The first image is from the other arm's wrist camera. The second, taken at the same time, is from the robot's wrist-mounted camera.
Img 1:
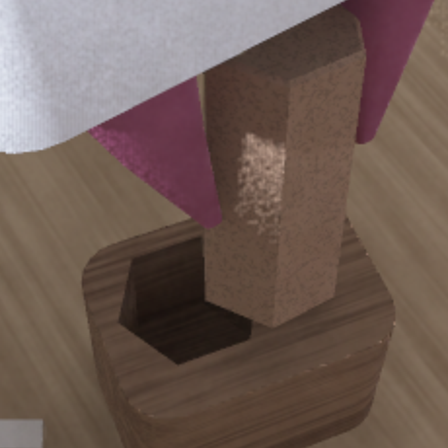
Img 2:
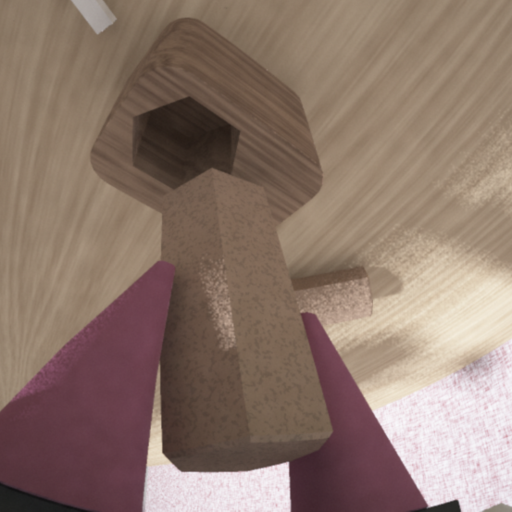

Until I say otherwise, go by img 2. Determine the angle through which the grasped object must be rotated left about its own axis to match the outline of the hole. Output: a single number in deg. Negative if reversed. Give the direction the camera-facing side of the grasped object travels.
-10
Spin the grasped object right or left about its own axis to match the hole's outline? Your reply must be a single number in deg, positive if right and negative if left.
+10
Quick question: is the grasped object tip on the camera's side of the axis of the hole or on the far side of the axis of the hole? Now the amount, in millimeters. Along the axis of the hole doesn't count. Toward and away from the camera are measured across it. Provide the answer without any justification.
Far side, 15.5 mm
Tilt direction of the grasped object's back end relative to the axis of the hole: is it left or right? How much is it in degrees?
Right, 6 degrees
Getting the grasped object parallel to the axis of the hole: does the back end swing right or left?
Left
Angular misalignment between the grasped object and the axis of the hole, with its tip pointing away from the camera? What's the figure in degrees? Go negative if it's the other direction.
+5
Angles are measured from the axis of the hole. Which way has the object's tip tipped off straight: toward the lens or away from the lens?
Away from the lens, by 5°.
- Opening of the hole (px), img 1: [189, 298]
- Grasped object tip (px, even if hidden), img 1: [267, 272]
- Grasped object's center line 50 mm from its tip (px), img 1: [276, 127]
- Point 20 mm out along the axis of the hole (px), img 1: [188, 256]
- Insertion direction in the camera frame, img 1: [-0.04, 0.54, 0.84]
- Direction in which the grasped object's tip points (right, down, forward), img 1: [-0.04, 0.65, 0.76]
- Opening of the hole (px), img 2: [183, 149]
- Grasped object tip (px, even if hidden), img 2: [214, 211]
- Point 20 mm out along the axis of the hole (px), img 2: [176, 190]
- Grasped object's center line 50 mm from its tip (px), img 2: [232, 346]
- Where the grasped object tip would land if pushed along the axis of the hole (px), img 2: [215, 187]
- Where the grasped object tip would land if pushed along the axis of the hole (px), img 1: [265, 296]
